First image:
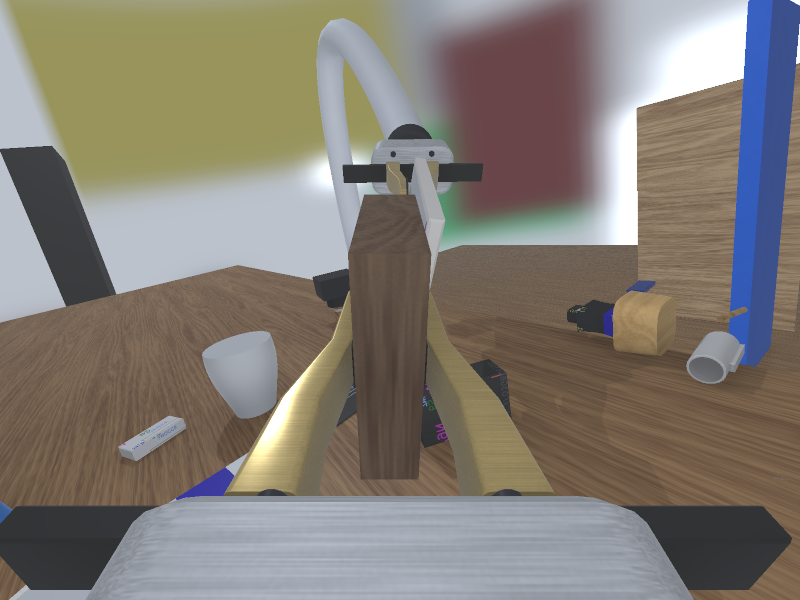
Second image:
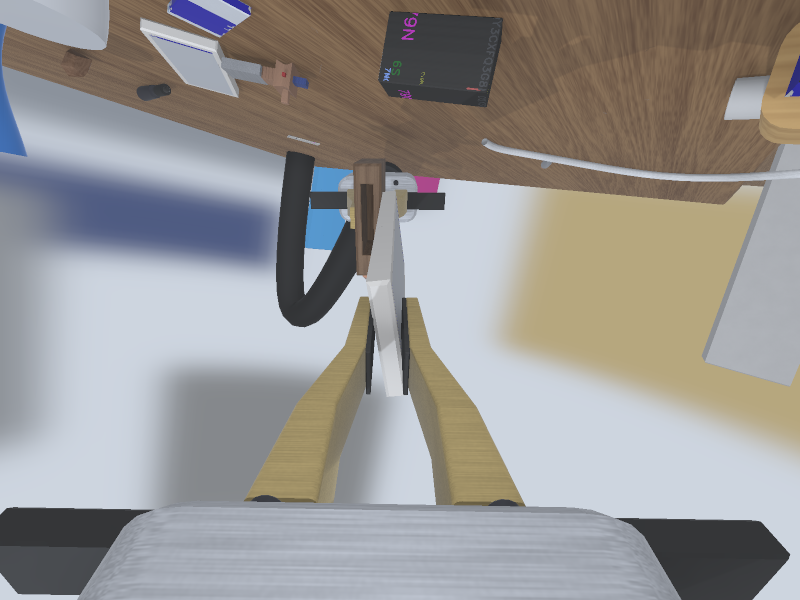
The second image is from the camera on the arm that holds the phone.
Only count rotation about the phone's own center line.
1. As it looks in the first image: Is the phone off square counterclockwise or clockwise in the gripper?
Clockwise
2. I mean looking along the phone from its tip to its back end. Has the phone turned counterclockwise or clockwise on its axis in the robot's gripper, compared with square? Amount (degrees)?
Clockwise, 8°
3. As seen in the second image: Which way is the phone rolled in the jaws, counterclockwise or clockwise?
Counterclockwise
